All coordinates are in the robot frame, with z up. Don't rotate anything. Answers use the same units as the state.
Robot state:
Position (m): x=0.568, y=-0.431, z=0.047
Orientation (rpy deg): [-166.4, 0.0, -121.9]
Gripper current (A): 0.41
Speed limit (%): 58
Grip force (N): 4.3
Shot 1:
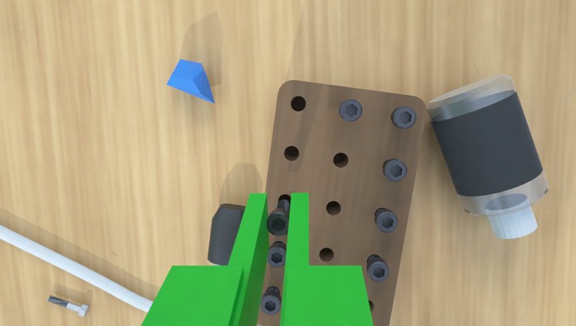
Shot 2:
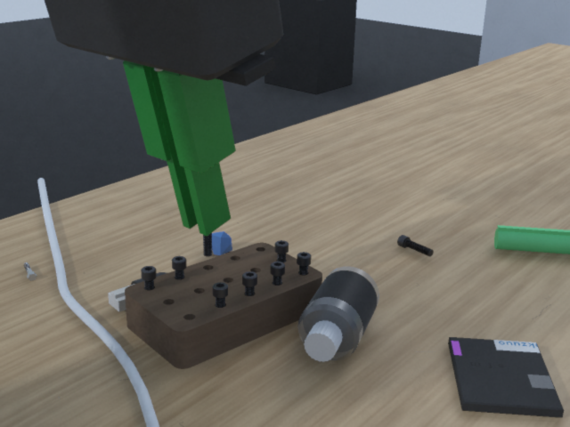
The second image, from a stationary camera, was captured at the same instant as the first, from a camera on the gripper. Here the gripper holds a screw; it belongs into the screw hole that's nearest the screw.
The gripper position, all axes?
x=0.568, y=-0.431, z=0.047
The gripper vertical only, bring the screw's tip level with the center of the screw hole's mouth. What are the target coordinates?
x=0.568, y=-0.431, z=0.039
